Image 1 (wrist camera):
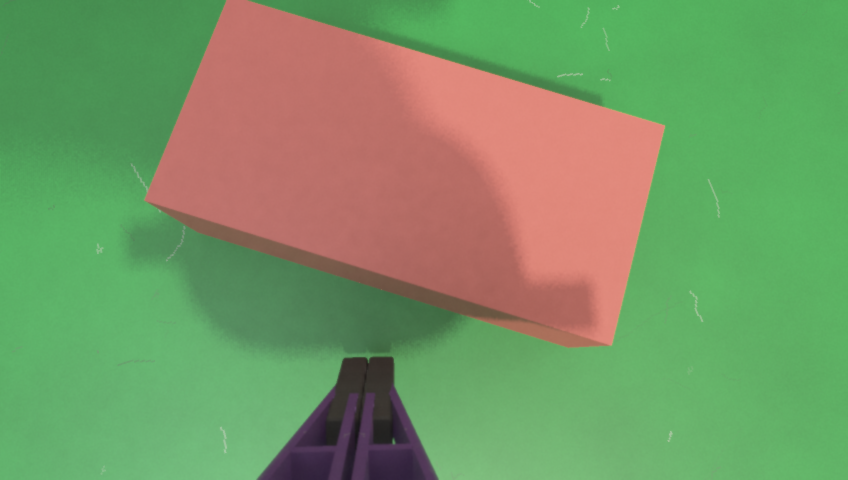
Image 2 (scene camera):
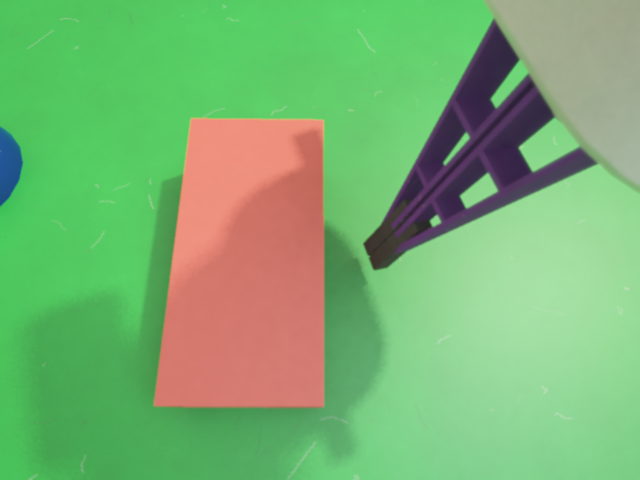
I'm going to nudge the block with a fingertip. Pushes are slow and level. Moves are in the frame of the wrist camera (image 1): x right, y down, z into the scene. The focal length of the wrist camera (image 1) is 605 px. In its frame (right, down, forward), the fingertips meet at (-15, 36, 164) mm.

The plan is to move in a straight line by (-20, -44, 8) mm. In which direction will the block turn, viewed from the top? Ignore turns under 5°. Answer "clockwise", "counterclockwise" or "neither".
clockwise

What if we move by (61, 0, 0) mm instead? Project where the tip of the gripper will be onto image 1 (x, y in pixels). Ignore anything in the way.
(592, 370)

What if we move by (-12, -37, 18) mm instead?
(333, 234)

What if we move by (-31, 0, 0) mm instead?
(253, 370)
